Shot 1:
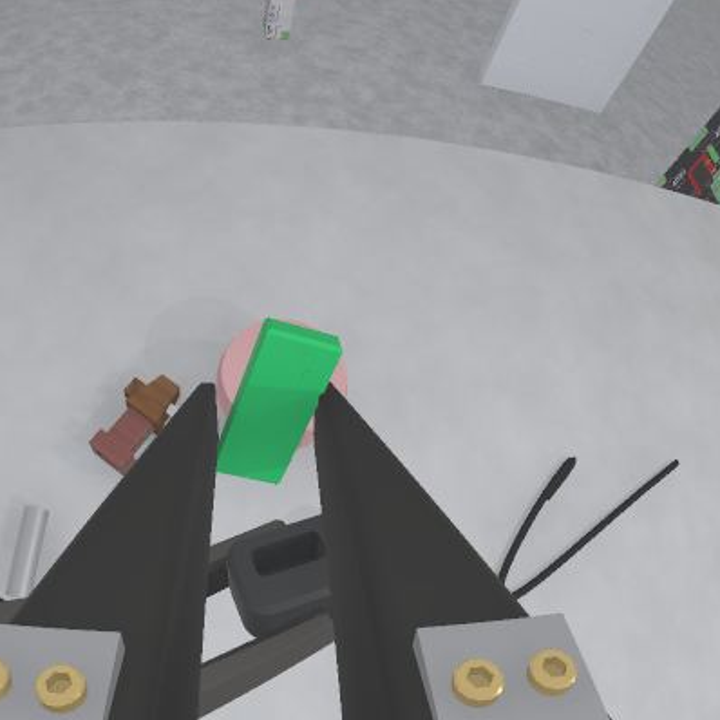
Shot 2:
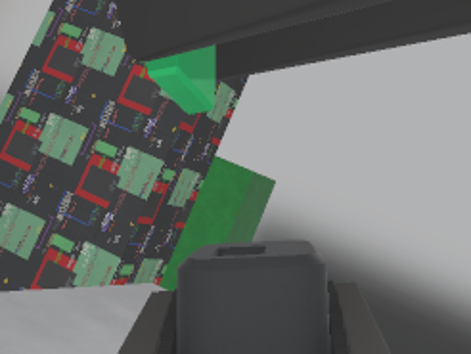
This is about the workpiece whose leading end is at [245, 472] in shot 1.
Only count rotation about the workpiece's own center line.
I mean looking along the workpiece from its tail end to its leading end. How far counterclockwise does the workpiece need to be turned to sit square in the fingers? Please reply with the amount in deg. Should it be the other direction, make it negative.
-3
